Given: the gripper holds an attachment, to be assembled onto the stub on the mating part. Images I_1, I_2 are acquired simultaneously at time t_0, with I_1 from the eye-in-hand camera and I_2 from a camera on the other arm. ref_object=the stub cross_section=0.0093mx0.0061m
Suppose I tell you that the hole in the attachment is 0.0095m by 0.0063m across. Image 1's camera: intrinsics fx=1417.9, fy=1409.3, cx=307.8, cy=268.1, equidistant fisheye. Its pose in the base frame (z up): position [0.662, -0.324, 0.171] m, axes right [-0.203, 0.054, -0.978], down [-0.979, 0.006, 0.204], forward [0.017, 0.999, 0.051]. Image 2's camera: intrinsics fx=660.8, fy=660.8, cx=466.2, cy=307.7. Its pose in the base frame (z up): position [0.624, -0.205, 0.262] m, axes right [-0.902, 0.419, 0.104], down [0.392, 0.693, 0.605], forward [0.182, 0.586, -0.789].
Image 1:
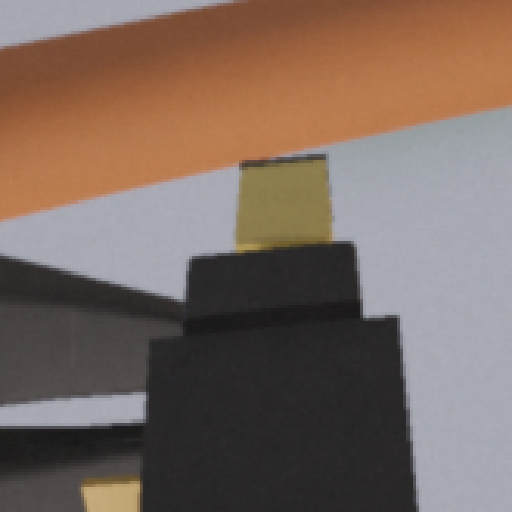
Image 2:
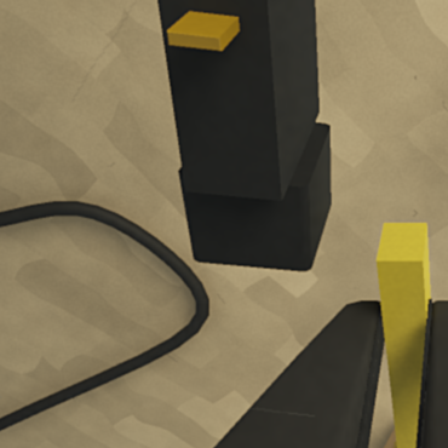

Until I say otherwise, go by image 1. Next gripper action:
Tilt the attachment's rear end 7° toward the viewer, pivoting on its leading end. Move the attachment 0.0009 m to the right and 0.0184 m away from the viewer. Then guide it straight on.

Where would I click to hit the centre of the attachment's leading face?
(278, 304)

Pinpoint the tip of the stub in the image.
(286, 445)

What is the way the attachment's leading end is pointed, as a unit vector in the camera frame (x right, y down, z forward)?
[-0.03, -0.51, 0.86]

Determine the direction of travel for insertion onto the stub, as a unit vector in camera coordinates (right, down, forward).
[-0.01, -0.40, 0.91]

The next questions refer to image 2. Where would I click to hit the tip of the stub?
(402, 241)

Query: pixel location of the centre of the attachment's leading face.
(267, 230)

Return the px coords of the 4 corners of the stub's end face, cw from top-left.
(383, 223), (427, 223), (423, 260), (376, 260)

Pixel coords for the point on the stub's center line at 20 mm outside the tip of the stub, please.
(391, 96)

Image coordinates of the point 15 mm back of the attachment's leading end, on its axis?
(259, 126)

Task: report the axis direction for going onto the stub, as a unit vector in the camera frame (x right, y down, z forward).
[0.01, 0.78, 0.63]

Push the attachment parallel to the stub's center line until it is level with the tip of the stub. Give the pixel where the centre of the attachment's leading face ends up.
(269, 236)

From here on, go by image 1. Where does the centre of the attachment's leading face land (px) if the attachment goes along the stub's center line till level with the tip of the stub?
(278, 301)
